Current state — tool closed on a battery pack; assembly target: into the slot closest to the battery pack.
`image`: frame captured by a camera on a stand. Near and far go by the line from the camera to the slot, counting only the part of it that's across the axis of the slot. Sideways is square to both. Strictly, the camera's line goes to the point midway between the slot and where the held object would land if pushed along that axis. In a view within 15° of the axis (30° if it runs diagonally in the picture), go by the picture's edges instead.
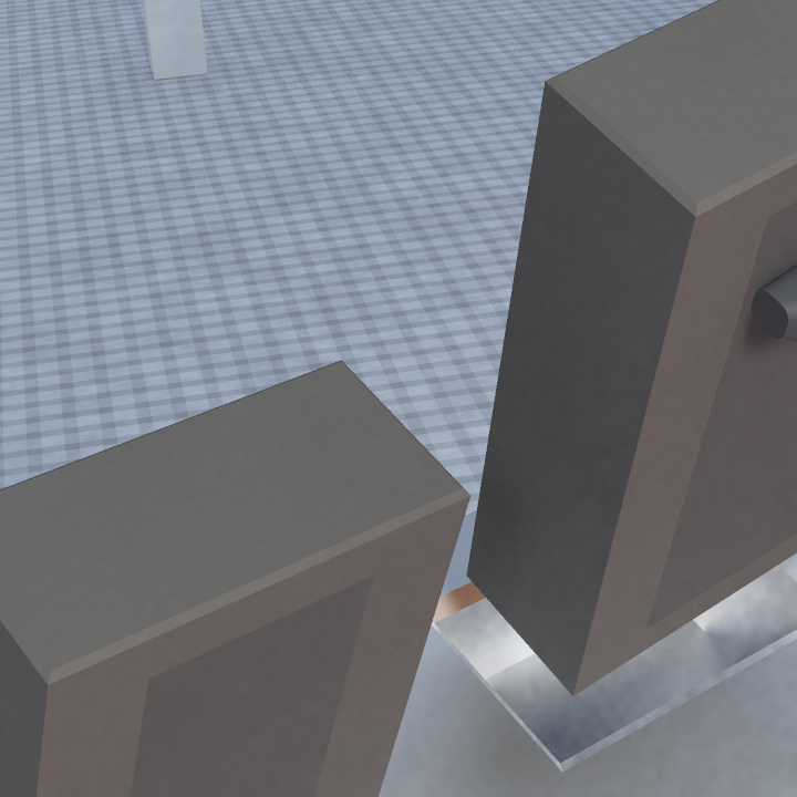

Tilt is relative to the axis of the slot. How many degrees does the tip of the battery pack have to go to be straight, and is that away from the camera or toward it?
10°, toward the camera

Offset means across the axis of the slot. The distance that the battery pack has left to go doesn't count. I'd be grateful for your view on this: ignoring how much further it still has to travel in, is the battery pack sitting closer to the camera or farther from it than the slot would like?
closer

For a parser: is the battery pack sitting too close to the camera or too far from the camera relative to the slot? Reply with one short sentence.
It is too close to the camera.

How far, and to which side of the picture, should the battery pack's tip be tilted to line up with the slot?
4° to the left

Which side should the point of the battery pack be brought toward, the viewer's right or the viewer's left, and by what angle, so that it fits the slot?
The viewer's left, 4°
